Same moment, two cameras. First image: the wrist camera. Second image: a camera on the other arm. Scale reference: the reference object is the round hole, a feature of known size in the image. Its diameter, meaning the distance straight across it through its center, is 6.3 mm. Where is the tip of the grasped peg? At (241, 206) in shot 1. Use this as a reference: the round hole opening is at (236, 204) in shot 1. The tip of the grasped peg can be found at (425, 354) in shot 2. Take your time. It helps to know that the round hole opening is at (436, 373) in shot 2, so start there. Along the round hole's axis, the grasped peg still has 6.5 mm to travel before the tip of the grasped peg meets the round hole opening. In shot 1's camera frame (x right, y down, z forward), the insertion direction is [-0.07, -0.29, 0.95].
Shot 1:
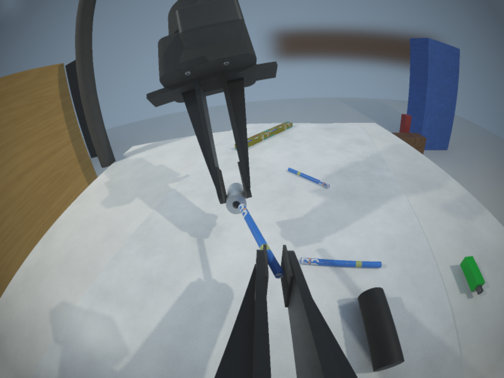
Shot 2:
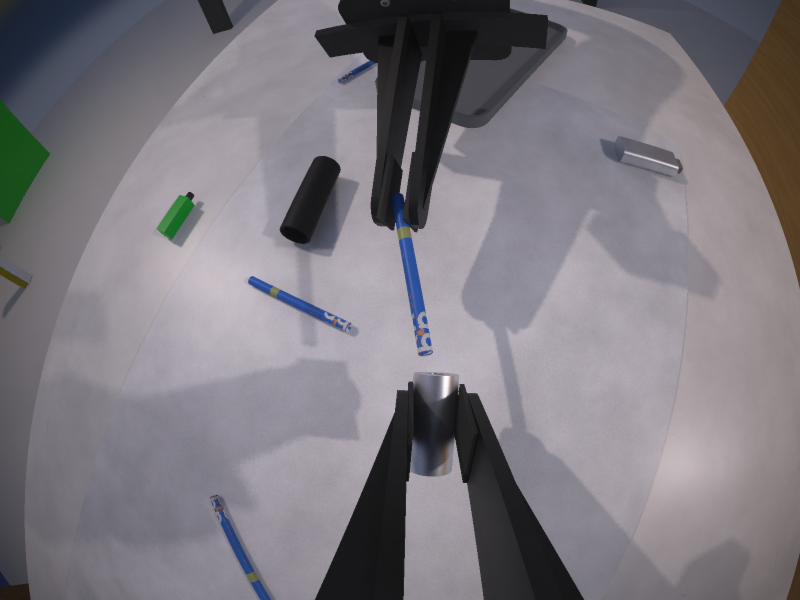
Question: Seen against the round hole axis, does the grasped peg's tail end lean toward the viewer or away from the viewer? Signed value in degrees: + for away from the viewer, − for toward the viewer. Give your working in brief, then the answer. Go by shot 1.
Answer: Tip at (241, 206)
50 mm back along its center line: (266, 251)
If it were straight, that would be at (244, 240)
The difference has a component of 14.9 px away from the viewer
At about 1.52 px/mm, that's 14.9 / 1.52 = 9.8 mm
Its tail end leans asin(9.8 / 50) = 11° that way, so its tip points toward the viewer
=> 11
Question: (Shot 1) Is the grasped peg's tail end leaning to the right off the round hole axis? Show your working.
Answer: Tip at (241, 206)
50 mm back along its center line: (266, 251)
If it were straight, that would be at (244, 240)
The difference has a component of 22.6 px to the right
At about 1.82 px/mm, that's 22.6 / 1.82 = 12.4 mm
Its tail end leans asin(12.4 / 50) = 14° that way, so its tip points to the left
=> yes
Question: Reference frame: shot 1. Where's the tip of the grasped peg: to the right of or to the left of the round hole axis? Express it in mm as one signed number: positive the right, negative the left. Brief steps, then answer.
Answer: Tip at (241, 206), round hole at (236, 204)
Gap along the axis ≈ 6.5 mm
Pushed straight in, it lands at (241, 203)
Its miss has a component of 5.1 px to the right
Scale that way ≈ 1.3 px/mm
Offset = 5.1 / 1.3 = 3.9 mm
=> 3.9
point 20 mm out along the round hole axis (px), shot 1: (236, 215)
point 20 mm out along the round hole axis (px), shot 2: (439, 316)
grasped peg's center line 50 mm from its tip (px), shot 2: (403, 232)
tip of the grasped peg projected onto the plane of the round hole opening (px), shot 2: (424, 373)
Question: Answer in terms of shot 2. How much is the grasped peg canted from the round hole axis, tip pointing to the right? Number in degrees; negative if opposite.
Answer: 13
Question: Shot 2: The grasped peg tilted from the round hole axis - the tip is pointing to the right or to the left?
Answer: right
